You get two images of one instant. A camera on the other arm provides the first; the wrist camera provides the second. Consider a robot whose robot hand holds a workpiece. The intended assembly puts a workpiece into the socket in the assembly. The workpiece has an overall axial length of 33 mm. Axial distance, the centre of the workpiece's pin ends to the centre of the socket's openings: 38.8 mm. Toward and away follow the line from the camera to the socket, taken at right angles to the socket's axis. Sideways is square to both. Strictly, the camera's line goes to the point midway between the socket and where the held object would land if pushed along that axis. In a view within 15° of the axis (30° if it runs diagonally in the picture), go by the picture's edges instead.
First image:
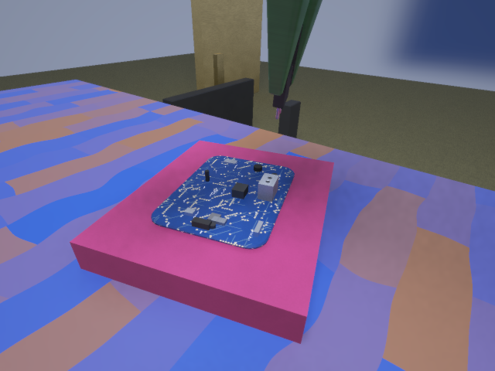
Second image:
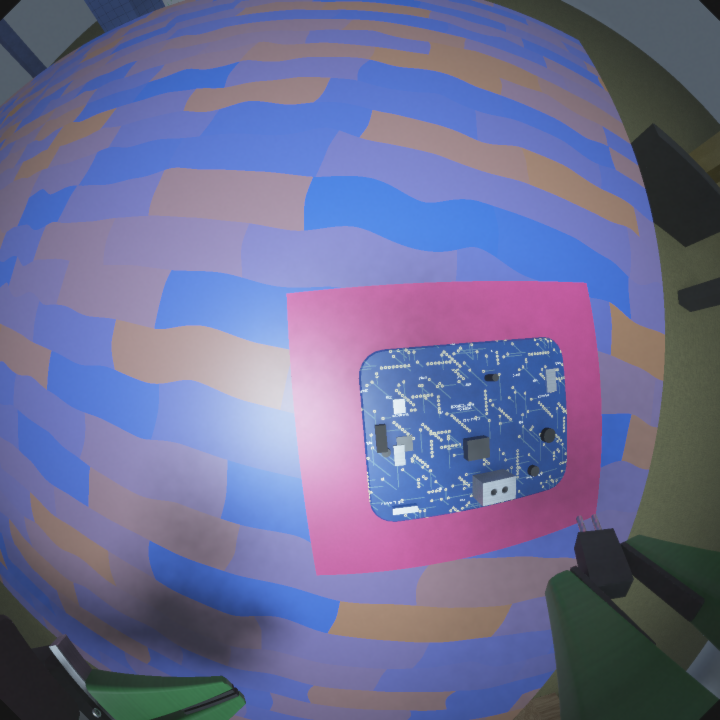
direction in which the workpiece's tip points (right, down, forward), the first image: [-0.01, 0.51, 0.86]
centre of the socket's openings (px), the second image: [499, 491]
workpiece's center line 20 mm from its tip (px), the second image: [600, 558]
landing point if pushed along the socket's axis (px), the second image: [527, 484]
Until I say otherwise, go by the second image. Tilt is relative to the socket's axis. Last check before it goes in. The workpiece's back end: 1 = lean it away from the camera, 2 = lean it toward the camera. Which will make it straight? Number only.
1
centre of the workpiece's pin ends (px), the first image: [278, 115]
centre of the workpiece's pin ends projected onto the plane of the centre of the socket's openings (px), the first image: [273, 170]
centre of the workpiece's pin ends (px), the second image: [586, 517]
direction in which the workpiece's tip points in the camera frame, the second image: [0.41, -0.11, 0.90]
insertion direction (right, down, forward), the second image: [-0.02, 0.07, 1.00]
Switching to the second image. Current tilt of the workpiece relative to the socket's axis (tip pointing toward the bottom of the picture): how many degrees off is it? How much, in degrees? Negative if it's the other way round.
-22.9
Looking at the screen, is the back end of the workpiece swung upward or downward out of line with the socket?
downward
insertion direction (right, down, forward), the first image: [-0.02, 0.85, 0.53]
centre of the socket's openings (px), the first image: [268, 179]
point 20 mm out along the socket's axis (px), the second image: [524, 509]
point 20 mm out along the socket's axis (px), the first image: [271, 151]
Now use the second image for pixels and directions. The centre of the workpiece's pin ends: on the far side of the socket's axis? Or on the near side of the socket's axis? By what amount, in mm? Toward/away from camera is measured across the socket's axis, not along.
10.0 mm to the far side
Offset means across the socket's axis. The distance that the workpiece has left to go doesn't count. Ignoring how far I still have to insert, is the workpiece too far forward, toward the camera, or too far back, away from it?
It's too far back.
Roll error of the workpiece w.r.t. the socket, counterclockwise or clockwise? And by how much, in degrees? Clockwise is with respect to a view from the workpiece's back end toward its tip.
0.5° clockwise
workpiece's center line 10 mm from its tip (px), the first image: [280, 102]
